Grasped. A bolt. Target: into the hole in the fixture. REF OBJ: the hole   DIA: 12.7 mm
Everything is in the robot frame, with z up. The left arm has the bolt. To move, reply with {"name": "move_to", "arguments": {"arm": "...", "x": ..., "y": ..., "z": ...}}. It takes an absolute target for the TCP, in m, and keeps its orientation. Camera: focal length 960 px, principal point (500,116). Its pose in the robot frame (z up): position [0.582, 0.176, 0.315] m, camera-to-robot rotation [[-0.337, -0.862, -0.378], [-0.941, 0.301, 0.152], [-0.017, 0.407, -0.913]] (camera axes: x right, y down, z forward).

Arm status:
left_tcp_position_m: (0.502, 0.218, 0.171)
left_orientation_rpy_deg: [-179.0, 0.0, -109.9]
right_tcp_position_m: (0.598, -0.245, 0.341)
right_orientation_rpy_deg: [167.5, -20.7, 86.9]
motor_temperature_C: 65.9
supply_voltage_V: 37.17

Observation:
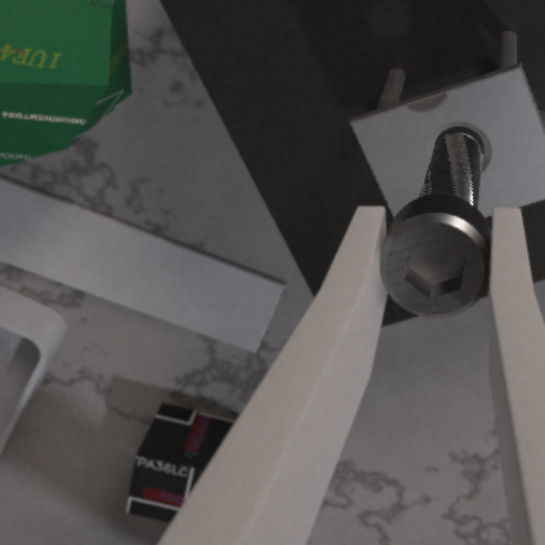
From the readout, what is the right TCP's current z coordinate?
0.341

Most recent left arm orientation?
[-179.0, 0.0, -109.9]

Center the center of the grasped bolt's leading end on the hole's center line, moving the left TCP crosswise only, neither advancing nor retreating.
{"name": "move_to", "arguments": {"arm": "left", "x": 0.496, "y": 0.221, "z": 0.171}}

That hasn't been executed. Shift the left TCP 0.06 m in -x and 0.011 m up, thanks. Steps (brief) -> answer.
Now at (0.502, 0.218, 0.171)
Move by (-0.060, 0.000, 0.011)
x: 0.502 - 0.060 = 0.442
y: 0.218 + 0.000 = 0.218
z: 0.171 + 0.011 = 0.182
Answer: {"name": "move_to", "arguments": {"arm": "left", "x": 0.442, "y": 0.218, "z": 0.182}}
